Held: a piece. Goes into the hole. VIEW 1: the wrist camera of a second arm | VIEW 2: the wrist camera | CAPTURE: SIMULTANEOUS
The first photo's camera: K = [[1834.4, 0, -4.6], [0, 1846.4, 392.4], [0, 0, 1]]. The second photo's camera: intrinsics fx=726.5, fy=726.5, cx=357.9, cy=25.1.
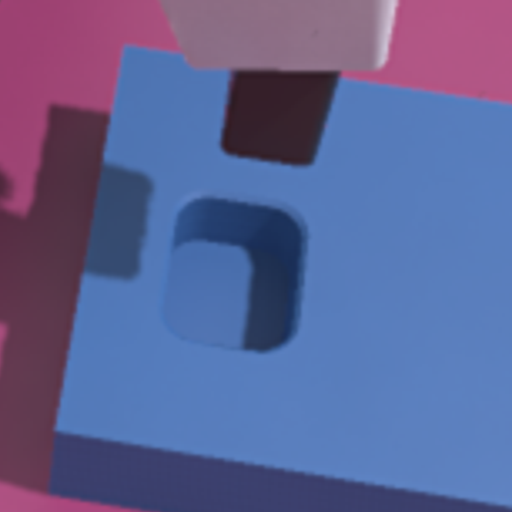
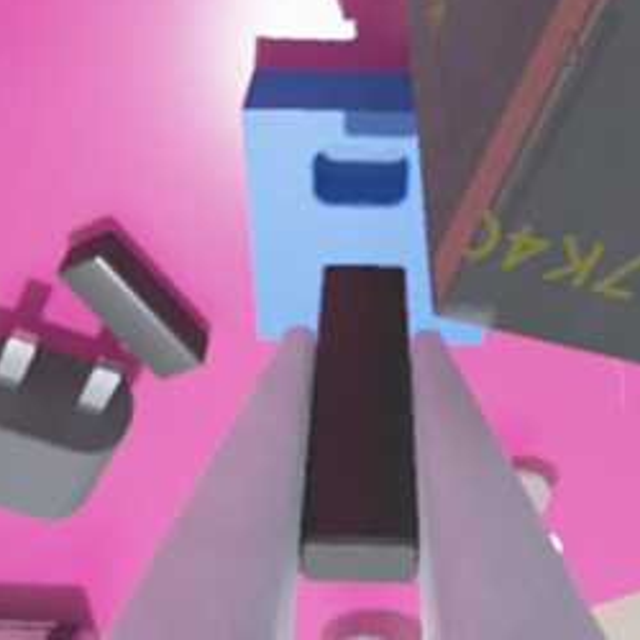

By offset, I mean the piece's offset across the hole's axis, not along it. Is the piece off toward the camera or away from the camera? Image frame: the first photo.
away from the camera
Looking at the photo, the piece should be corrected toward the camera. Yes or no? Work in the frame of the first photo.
Yes
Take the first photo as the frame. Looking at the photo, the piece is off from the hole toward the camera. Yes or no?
No
